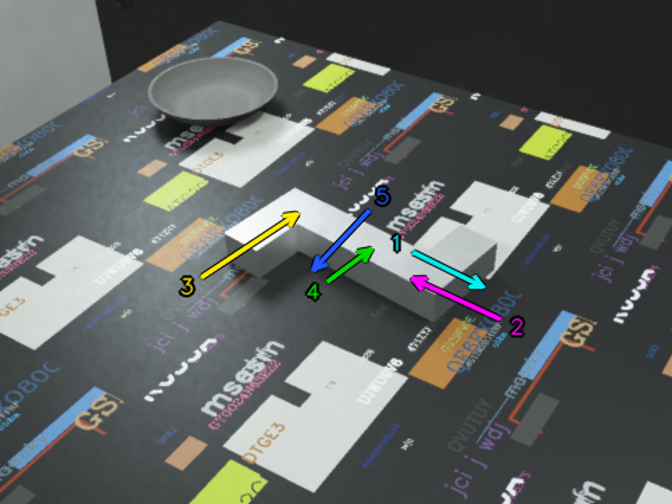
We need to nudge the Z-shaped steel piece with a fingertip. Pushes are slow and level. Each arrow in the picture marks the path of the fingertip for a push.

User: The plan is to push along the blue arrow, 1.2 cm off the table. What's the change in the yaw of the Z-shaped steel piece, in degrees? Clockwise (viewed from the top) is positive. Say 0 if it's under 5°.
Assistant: -35
